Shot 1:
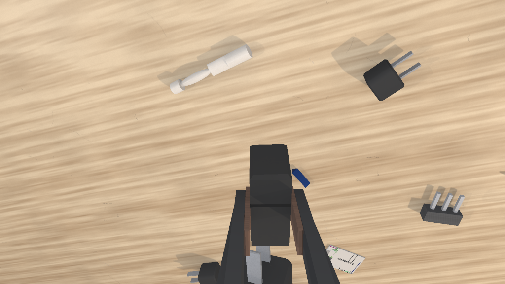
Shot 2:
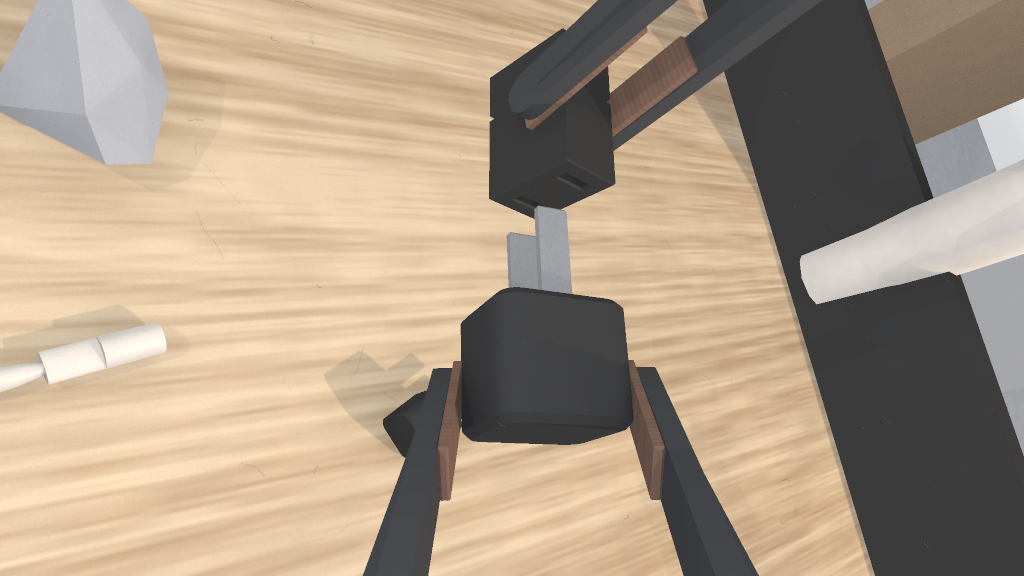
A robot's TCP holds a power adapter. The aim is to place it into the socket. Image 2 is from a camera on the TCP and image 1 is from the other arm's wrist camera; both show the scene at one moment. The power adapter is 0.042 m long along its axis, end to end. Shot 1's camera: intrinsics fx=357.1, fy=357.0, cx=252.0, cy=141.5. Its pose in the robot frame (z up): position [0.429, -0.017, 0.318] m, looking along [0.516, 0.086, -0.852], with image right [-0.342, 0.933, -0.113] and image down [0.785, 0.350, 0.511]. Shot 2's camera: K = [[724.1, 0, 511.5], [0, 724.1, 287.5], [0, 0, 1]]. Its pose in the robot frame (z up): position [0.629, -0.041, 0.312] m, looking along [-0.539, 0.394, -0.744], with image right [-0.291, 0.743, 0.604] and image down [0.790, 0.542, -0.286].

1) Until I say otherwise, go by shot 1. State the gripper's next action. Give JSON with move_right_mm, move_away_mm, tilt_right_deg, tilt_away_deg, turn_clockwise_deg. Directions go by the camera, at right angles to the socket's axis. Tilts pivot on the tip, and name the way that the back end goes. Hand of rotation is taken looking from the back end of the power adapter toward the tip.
{"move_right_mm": 4.8, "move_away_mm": 0.0, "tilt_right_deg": -2, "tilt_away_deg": 1, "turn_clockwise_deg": 19}
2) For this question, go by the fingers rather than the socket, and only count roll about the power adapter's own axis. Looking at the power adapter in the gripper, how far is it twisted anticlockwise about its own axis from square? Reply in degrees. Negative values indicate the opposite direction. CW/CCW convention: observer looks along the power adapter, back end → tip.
-26
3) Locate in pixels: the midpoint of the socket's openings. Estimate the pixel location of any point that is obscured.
(269, 225)
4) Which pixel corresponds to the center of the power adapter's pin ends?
(257, 240)
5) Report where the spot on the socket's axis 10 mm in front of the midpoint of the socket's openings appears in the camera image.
(269, 243)
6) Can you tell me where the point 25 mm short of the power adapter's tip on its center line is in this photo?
(260, 280)
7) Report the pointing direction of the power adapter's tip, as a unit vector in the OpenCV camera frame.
[-0.05, -0.87, -0.49]
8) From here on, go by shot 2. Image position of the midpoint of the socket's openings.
(551, 193)
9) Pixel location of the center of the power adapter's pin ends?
(535, 222)
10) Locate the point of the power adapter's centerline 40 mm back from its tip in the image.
(546, 421)
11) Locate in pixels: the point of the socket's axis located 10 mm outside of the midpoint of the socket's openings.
(552, 236)
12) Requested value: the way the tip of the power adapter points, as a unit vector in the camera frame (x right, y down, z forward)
[-0.04, -0.93, 0.35]
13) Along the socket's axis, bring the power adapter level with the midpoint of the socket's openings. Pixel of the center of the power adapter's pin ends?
(534, 185)
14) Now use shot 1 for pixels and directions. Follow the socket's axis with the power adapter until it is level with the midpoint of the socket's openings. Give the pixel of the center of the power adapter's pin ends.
(257, 225)
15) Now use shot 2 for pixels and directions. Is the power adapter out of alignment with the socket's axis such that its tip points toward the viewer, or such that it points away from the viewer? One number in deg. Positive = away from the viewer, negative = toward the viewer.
-1
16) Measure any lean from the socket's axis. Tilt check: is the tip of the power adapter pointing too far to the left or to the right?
left
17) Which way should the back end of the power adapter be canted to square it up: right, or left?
It should be canted left.
